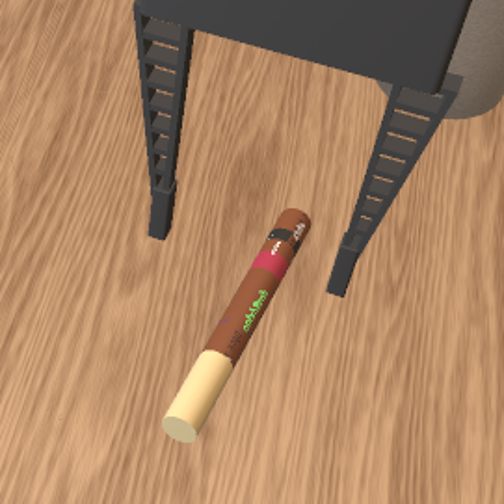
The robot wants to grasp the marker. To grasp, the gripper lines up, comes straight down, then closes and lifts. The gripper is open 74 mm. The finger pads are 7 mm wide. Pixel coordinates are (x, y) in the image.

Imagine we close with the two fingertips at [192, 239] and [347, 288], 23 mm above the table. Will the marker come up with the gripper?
No
